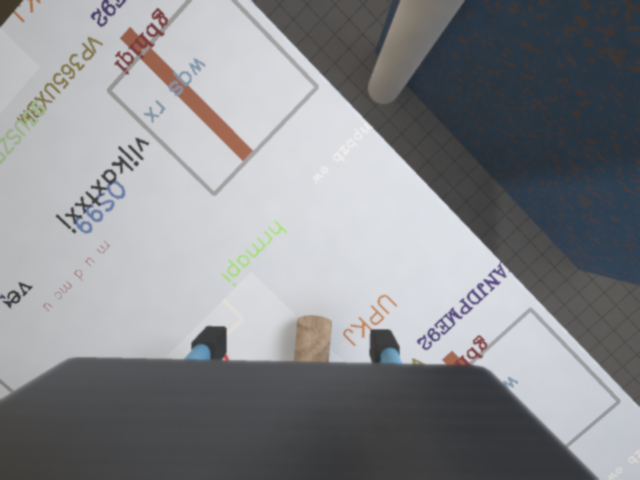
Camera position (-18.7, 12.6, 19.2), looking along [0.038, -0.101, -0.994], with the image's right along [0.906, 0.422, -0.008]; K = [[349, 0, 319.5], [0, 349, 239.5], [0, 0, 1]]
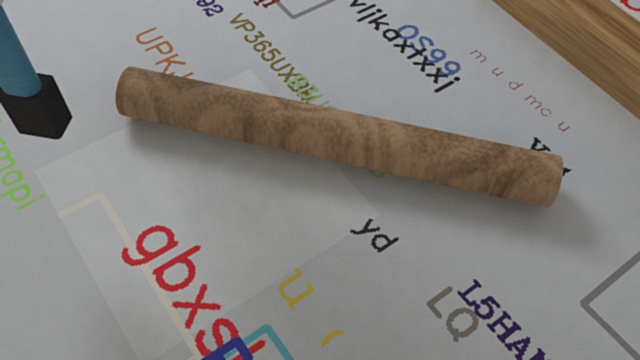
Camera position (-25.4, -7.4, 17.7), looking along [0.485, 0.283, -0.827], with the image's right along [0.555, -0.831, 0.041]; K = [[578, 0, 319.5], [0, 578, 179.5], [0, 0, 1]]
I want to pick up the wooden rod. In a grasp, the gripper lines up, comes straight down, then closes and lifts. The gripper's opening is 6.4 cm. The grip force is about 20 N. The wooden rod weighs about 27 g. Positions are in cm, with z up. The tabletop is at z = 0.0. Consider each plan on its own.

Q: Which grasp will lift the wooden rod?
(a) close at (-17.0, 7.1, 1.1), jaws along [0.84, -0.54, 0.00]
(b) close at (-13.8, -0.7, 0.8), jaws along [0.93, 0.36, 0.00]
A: (b)

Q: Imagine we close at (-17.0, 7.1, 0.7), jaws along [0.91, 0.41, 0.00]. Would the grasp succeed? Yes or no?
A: No

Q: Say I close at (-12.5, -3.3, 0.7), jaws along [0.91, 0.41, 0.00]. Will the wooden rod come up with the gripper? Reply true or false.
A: true

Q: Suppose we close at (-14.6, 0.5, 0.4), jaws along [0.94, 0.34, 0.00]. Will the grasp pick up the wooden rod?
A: Yes.

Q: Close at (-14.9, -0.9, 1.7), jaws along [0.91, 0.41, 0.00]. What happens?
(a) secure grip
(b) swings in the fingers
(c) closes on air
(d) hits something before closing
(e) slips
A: e

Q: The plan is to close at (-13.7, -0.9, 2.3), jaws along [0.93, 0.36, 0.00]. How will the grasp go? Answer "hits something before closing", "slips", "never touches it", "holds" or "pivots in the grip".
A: never touches it

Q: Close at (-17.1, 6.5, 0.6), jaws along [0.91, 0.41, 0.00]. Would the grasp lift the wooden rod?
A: Yes.

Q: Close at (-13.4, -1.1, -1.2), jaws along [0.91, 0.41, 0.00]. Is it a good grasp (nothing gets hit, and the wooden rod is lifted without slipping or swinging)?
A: No.

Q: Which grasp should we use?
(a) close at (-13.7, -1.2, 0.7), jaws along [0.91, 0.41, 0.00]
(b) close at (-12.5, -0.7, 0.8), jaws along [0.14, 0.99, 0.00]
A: (a)

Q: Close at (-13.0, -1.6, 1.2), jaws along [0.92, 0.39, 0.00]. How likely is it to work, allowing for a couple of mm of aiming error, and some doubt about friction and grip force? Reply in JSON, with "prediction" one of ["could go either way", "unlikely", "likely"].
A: {"prediction": "could go either way"}
